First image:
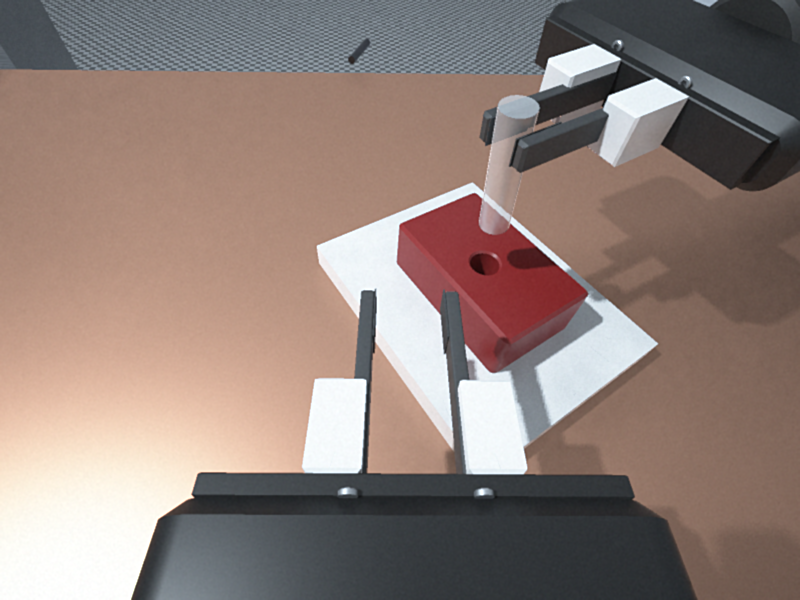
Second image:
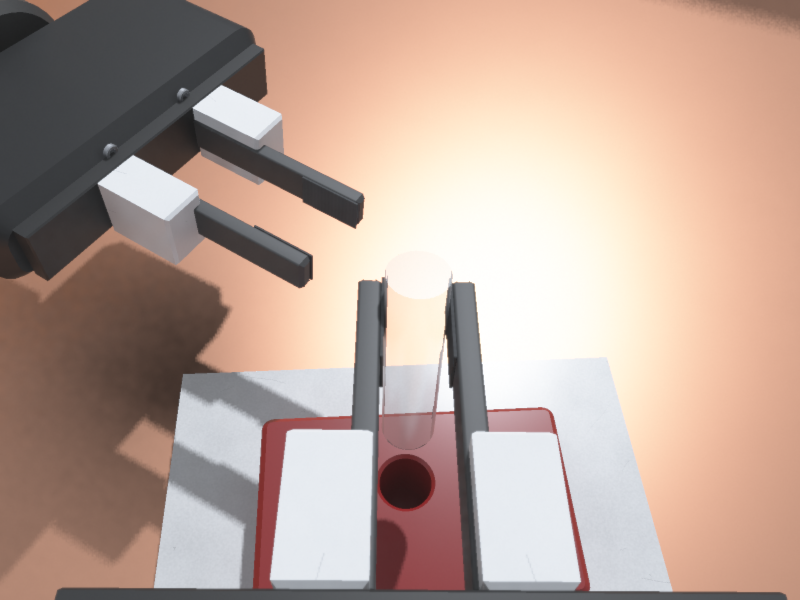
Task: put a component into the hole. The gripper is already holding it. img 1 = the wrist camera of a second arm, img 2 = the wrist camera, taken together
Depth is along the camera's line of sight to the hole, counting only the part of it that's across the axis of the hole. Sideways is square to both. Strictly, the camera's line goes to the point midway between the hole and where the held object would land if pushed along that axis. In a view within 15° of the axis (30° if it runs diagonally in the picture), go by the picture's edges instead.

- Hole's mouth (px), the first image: (485, 262)
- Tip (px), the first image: (493, 224)
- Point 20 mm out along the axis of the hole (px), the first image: (494, 235)
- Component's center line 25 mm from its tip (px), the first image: (502, 183)
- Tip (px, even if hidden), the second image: (407, 428)
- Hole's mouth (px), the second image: (405, 481)
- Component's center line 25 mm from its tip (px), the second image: (411, 373)
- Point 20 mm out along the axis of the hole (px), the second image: (408, 455)
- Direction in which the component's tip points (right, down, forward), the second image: [-0.03, 0.68, 0.73]
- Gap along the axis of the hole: 29.4 mm
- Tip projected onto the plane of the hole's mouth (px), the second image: (404, 470)
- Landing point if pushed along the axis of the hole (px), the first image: (480, 265)
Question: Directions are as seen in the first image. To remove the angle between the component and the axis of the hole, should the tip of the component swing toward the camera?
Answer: Yes
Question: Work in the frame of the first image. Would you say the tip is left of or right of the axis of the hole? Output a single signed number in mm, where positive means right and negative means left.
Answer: -1.9
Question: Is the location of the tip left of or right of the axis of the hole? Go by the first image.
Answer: Left
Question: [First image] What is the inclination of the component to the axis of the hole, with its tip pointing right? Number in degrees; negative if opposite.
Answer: 4
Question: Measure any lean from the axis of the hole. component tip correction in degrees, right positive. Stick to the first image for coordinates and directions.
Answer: -4
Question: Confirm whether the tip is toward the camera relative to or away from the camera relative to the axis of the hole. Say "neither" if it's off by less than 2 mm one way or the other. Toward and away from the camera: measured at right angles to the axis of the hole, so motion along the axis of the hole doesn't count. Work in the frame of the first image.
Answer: Toward
